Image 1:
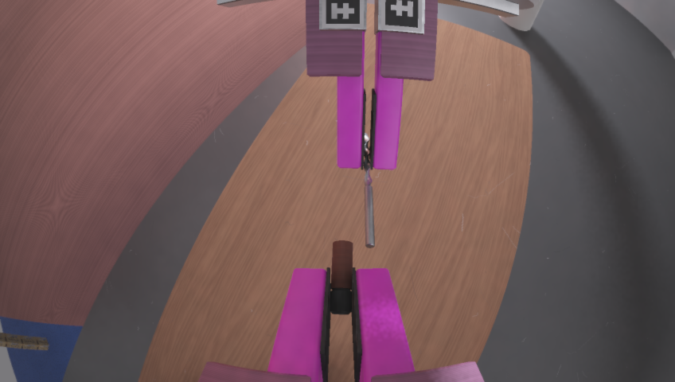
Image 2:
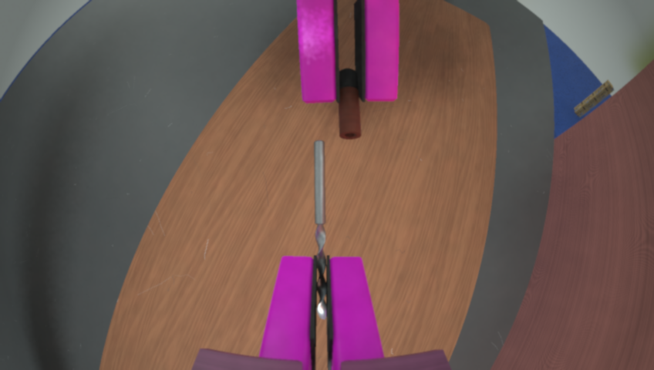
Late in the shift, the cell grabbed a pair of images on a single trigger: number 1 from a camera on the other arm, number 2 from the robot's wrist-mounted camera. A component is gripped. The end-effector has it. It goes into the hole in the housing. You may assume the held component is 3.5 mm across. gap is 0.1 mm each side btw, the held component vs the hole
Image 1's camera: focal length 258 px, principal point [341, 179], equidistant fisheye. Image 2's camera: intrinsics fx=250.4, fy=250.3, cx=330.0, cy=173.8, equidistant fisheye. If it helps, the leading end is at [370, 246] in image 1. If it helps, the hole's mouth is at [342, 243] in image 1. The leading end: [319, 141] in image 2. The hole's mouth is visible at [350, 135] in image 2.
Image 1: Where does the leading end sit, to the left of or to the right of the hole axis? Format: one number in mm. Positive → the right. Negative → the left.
9.5
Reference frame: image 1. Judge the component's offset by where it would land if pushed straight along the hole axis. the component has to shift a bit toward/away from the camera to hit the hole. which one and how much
toward, 4.4 mm
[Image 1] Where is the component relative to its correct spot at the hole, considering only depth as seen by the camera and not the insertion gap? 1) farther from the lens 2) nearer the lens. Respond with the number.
1
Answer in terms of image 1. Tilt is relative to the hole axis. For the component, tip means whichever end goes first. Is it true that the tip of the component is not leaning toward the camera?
No
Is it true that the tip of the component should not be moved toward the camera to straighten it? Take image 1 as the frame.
Yes
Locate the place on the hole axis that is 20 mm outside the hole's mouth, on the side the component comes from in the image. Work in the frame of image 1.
[344, 192]
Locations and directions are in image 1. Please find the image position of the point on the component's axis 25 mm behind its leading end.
[368, 190]
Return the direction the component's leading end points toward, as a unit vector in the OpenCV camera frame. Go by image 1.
[-0.03, 0.78, -0.63]
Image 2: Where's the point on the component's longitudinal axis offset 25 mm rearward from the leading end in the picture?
[320, 219]
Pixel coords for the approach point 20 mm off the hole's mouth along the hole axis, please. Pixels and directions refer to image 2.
[352, 200]
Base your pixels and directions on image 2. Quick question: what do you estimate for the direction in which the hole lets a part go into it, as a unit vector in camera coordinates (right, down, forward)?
[-0.02, -0.98, 0.22]
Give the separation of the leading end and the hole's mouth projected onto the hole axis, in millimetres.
0.3
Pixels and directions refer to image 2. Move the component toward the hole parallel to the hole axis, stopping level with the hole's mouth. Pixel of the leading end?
[319, 140]
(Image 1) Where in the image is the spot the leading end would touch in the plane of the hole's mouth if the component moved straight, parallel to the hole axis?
[370, 247]
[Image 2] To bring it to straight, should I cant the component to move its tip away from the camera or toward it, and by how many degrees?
Tip away from the camera, 7°
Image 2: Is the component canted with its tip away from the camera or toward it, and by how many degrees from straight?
Tip toward the camera, 7°
